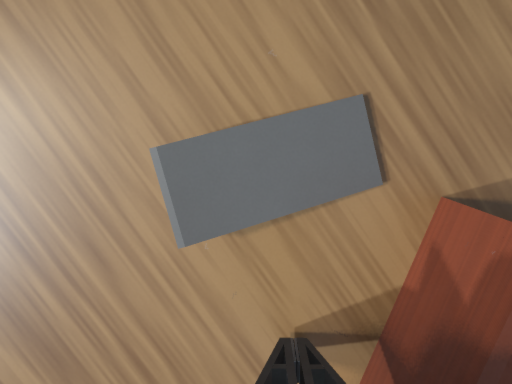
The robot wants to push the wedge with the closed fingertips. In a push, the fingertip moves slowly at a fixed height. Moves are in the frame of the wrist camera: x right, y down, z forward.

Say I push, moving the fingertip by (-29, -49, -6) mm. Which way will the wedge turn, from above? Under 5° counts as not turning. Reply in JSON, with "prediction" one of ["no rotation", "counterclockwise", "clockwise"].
{"prediction": "clockwise"}
